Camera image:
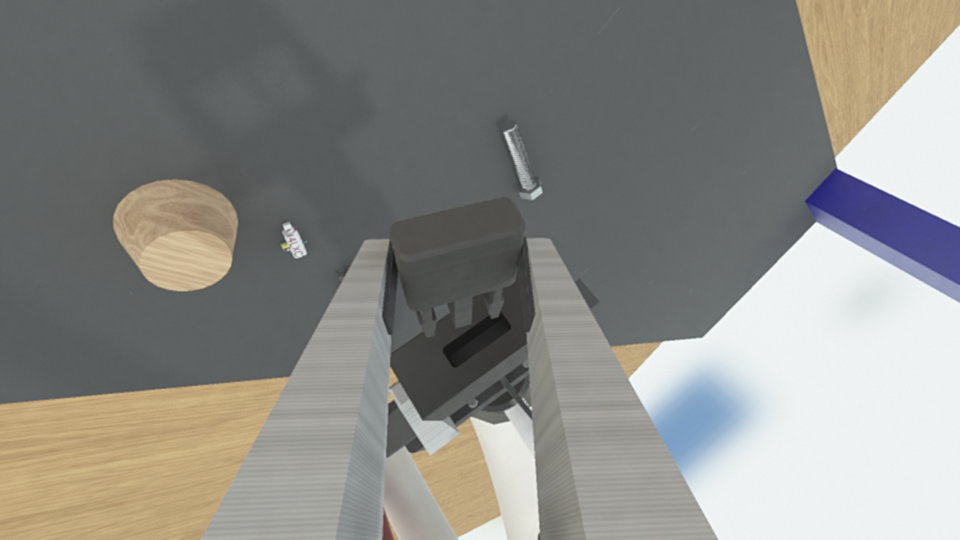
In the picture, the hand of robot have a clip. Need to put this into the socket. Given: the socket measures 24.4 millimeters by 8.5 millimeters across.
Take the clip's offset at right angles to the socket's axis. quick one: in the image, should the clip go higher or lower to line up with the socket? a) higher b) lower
b
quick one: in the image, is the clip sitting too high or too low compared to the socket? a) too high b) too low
a
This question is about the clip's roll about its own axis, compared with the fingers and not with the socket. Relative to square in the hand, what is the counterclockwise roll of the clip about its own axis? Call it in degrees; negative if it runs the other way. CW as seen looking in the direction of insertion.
17
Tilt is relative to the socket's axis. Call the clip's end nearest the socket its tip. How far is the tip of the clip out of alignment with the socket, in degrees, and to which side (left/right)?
7 degrees, left
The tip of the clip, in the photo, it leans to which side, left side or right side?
left
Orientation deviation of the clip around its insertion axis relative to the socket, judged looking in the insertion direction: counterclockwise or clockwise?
clockwise
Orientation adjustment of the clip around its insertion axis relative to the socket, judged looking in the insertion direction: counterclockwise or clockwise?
counterclockwise
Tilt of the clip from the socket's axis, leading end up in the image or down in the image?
Down
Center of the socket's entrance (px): (476, 338)
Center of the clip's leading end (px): (459, 315)
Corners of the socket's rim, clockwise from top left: (440, 349), (498, 308), (513, 327), (454, 369)
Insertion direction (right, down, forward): [0.09, 0.34, 0.94]
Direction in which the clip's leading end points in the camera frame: [-0.04, 0.55, 0.83]
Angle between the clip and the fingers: 90 degrees
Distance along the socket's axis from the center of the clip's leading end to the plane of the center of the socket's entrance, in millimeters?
Unclear from nearly end-on: about 18 to 34 mm. A look from the side would help.
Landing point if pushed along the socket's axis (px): (469, 333)
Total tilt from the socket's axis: 16 degrees
